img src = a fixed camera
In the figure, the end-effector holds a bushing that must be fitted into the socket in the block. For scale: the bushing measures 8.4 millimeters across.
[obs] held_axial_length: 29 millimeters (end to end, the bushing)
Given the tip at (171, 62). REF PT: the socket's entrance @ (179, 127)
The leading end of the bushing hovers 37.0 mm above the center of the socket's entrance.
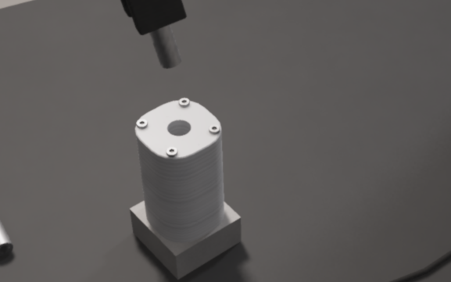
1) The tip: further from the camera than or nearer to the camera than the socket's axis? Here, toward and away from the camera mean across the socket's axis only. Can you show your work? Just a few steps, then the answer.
Tip at (171, 62), socket at (179, 127)
Gap along the axis ≈ 37.0 mm
Pushed straight in, it lands at (176, 132)
Its miss has a component of 4.2 px nearer to the camera
Scale that way ≈ 1.66 px/mm
Offset = 4.2 / 1.66 = 2.5 mm
Final answer: Nearer
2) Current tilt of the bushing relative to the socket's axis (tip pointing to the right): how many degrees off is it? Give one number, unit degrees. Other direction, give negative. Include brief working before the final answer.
Tip at (171, 62)
10 mm back along its center line: (163, 40)
If it were straight, that would be at (169, 41)
The difference has a component of 5.6 px to the left
At about 2.68 px/mm, that's 5.6 / 2.68 = 2.1 mm
Its back end leans asin(2.1 / 10) = 12° that way, so its tip points to the right
Final answer: 12
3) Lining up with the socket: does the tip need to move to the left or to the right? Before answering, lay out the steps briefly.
Tip at (171, 62), socket at (179, 127)
Gap along the axis ≈ 37.0 mm
Pushed straight in, it lands at (176, 132)
Its miss has a component of 2.6 px to the left
Scale that way ≈ 2.45 px/mm
Offset = 2.6 / 2.45 = 1.1 mm
Final answer: Right
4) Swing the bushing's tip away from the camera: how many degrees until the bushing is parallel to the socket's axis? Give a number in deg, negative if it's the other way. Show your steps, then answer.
If it were straight, the bushing would be seen about 51° from end-on
It's seen about 59° from end-on
Its back end leans 59 - 51 = 8° further from the camera, so its tip points nearer to the camera
Final answer: 8
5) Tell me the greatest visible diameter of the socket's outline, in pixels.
24
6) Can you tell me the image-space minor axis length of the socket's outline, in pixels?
16
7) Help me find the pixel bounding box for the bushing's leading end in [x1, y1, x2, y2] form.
[160, 55, 181, 68]
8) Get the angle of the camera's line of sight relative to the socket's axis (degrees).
47
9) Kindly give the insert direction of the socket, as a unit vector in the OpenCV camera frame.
[-0.04, 0.70, 0.72]
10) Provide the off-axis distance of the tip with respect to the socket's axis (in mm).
2.7
